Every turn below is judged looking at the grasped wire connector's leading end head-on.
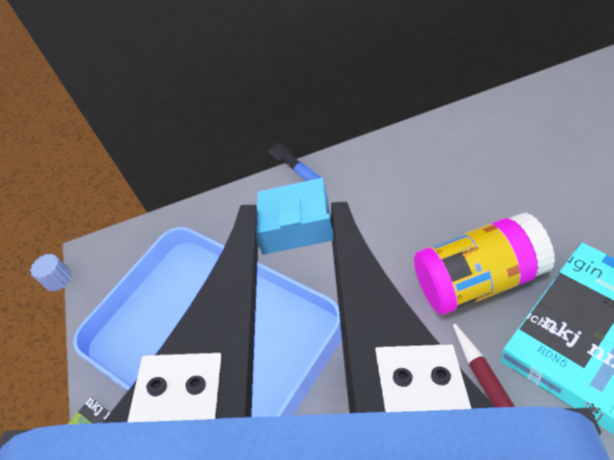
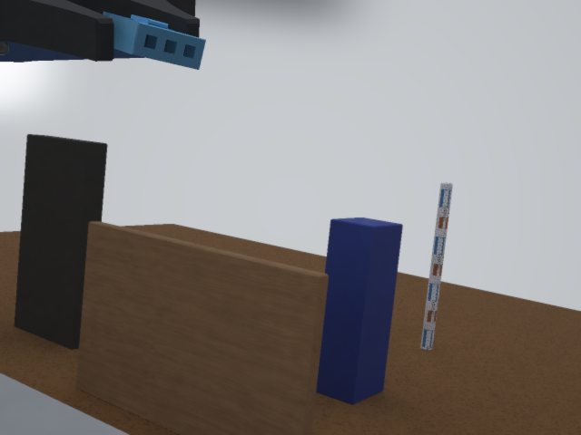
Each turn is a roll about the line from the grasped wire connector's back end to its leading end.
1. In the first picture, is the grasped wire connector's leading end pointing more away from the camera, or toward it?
Away

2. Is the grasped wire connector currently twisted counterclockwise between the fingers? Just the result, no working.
No

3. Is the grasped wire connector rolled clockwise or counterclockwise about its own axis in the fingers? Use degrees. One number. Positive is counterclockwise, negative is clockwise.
-13
